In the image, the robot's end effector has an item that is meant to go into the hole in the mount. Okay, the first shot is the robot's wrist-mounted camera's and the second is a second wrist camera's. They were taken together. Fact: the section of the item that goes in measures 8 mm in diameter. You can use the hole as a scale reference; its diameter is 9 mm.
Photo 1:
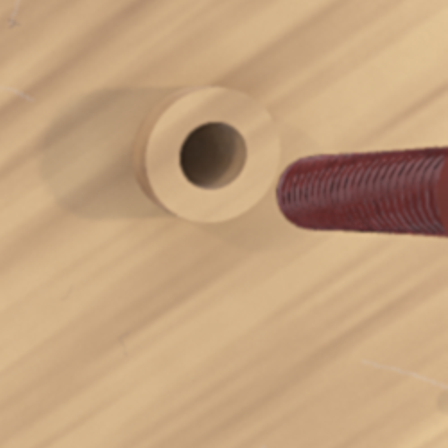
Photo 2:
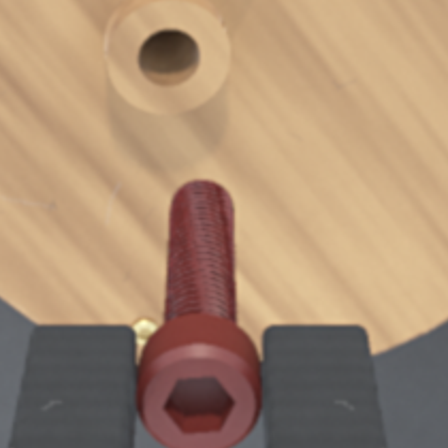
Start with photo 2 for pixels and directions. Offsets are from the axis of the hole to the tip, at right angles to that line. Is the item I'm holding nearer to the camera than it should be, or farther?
It's farther than it should be.

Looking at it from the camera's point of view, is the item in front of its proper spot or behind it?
behind

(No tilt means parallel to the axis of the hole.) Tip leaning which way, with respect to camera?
Away from the camera.

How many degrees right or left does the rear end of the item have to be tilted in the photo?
7° right.

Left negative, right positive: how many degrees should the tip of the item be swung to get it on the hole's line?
-7°
